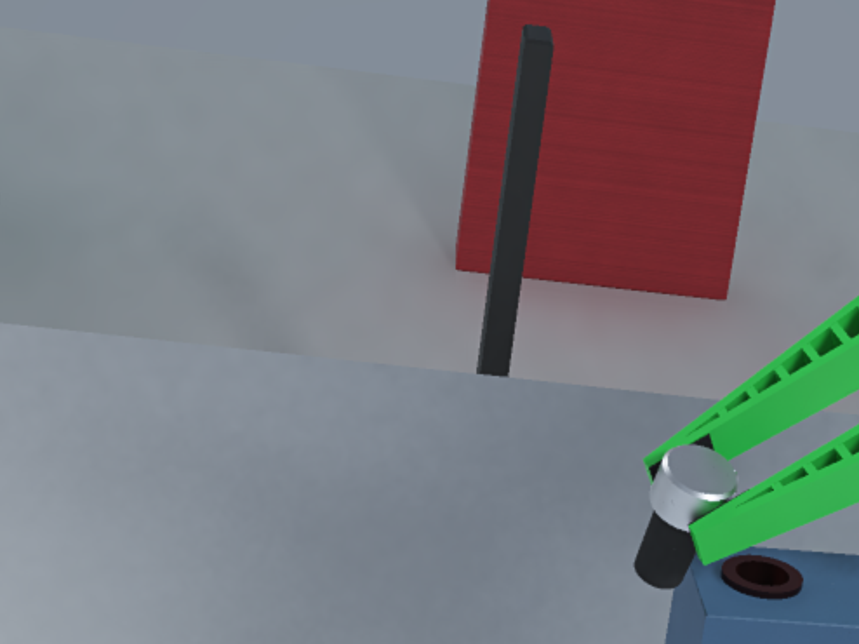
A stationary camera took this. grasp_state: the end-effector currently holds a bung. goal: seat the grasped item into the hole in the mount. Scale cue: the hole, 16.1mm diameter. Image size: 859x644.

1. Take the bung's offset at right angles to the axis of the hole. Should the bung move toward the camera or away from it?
away
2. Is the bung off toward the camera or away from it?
toward
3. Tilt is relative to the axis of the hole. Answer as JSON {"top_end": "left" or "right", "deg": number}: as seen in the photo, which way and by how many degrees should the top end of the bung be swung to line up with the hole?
{"top_end": "left", "deg": 11}
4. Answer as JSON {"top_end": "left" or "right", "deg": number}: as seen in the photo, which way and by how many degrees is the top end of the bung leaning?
{"top_end": "right", "deg": 11}
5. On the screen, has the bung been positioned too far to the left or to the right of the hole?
It has been positioned too far to the left.
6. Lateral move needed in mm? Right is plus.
29.5 mm
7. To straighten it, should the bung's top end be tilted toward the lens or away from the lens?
Away from the lens, 16 degrees.
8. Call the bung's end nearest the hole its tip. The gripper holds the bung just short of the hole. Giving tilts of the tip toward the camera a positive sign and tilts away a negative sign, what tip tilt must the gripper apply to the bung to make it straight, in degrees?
+16°
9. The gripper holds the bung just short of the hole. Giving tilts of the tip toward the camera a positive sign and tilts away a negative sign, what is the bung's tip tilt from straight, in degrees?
-16°
